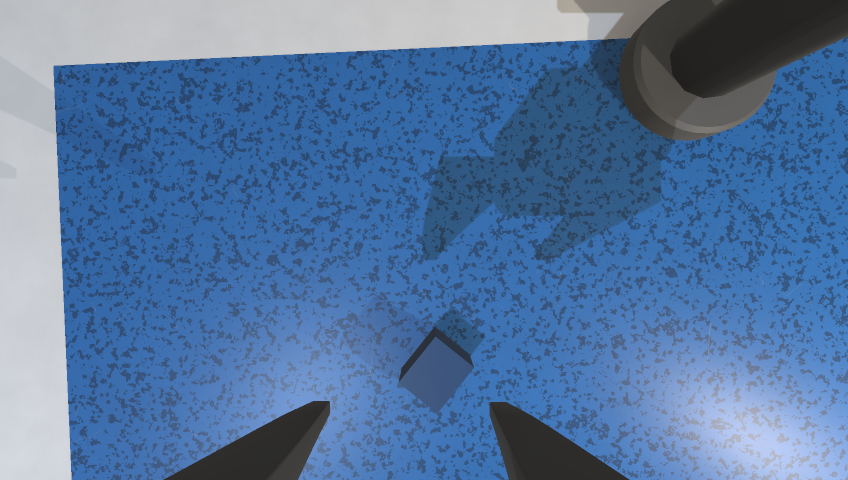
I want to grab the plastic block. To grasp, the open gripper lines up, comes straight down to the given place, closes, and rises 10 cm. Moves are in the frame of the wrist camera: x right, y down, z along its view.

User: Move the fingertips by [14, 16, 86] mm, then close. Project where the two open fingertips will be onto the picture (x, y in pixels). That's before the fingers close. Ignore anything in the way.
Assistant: [387, 368] and [486, 369]

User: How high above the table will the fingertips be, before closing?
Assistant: 17 mm

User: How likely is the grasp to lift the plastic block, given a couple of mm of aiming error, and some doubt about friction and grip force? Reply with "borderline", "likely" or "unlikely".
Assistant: likely
